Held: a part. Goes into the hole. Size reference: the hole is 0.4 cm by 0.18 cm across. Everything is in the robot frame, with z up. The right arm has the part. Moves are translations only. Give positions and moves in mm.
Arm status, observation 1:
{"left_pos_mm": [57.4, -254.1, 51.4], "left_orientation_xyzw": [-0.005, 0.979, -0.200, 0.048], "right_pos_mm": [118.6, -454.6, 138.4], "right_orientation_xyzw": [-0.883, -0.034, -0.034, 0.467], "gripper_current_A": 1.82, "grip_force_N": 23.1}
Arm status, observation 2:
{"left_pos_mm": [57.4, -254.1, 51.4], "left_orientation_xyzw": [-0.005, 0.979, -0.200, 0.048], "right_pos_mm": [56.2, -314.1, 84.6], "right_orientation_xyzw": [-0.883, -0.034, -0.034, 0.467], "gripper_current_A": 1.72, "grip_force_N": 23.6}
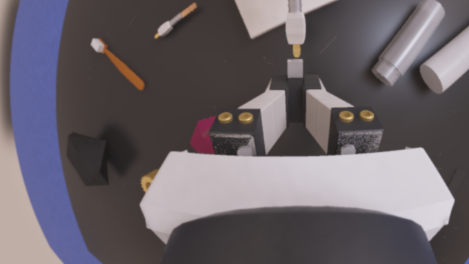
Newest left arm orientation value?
[-0.005, 0.979, -0.200, 0.048]
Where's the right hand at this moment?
[56.2, -314.1, 84.6]
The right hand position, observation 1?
[118.6, -454.6, 138.4]
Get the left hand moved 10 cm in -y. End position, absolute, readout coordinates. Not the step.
[57.4, -354.1, 51.4]
